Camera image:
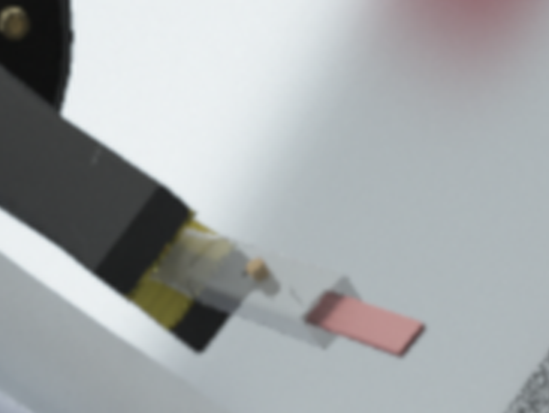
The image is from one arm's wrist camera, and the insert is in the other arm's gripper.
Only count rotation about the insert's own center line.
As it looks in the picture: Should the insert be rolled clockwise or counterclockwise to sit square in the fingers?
counterclockwise

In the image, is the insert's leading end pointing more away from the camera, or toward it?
toward

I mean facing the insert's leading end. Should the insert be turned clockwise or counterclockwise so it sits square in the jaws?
counterclockwise
